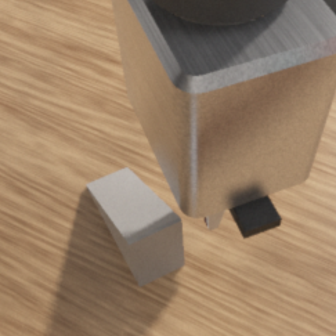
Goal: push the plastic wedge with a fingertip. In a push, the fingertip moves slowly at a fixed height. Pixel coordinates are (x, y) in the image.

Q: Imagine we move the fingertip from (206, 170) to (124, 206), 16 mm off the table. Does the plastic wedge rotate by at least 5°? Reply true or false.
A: true
